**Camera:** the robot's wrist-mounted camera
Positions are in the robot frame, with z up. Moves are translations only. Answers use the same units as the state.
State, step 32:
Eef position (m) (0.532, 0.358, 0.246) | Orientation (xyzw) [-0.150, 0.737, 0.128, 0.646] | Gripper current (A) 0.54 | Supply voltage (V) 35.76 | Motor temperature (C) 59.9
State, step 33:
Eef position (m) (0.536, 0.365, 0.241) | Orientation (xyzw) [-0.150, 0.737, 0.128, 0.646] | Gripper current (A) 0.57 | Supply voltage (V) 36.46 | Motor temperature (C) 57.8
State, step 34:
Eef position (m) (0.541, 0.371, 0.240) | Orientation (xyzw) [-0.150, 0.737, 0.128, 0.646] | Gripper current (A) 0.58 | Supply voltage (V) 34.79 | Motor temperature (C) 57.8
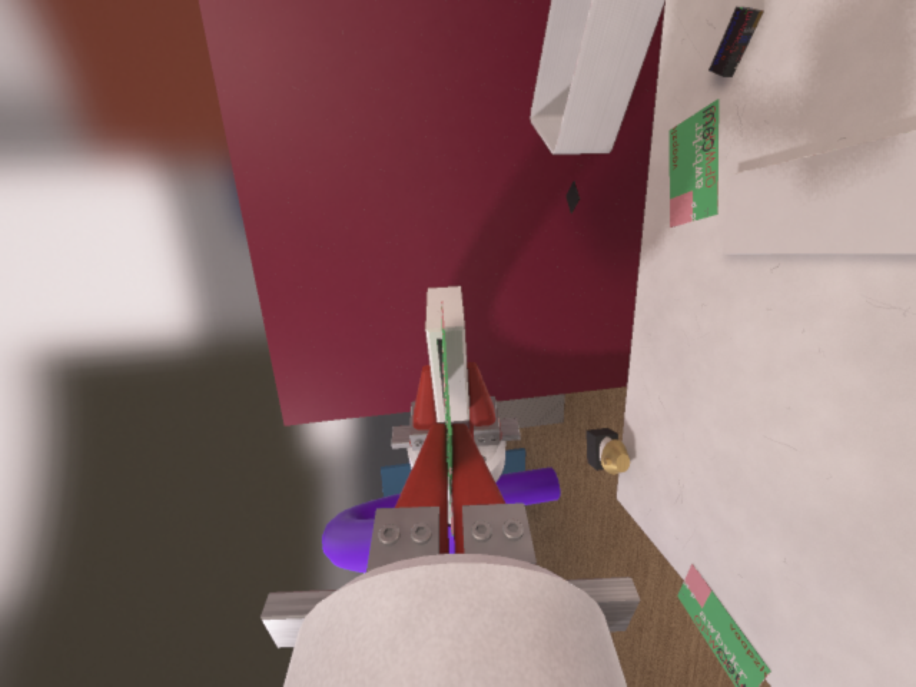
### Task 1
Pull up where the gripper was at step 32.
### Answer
(0.532, 0.358, 0.246)
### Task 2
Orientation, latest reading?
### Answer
[-0.150, 0.737, 0.128, 0.646]
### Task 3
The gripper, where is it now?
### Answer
(0.541, 0.371, 0.240)
